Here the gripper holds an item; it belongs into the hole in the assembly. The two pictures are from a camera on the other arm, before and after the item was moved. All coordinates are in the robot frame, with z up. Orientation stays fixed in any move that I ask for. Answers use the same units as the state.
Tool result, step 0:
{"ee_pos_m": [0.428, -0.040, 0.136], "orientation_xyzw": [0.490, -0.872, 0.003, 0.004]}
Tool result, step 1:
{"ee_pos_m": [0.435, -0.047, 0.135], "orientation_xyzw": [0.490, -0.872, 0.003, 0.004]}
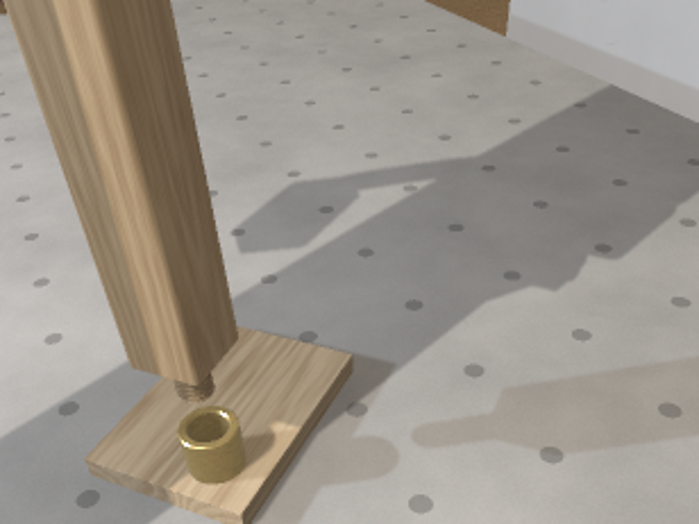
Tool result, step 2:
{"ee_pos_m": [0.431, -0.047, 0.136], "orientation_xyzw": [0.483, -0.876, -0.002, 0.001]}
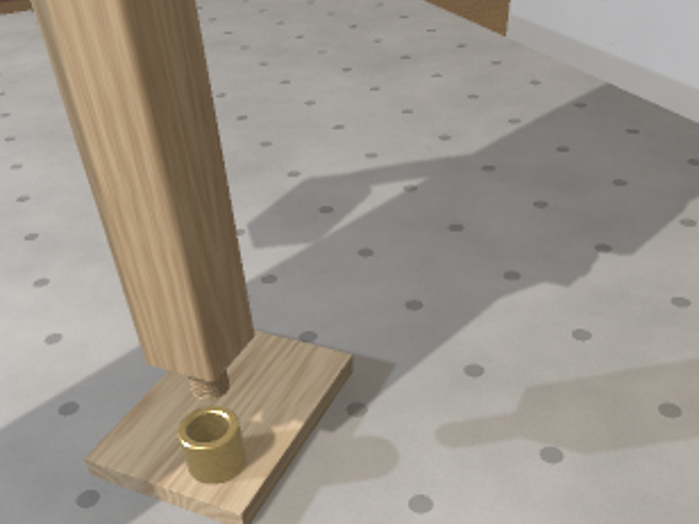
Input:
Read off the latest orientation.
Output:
[0.483, -0.876, -0.002, 0.001]
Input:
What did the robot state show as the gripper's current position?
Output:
[0.431, -0.047, 0.136]
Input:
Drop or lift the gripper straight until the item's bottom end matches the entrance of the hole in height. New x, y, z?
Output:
[0.431, -0.047, 0.126]
